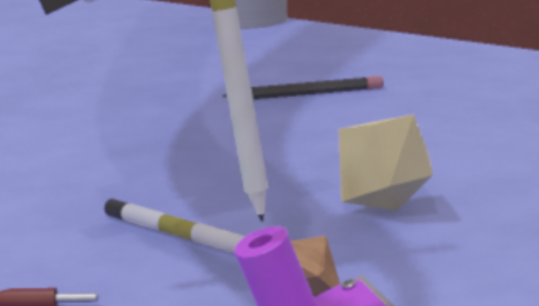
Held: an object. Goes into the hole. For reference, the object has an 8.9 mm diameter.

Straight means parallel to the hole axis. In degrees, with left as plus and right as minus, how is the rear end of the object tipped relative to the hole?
-12°
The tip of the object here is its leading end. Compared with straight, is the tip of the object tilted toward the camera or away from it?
The tip is tilted 10° toward the camera.
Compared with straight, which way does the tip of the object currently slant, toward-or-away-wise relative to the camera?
Toward the camera
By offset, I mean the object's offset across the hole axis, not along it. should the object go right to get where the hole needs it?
no
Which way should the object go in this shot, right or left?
It should go left.
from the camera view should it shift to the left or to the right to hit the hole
to the left
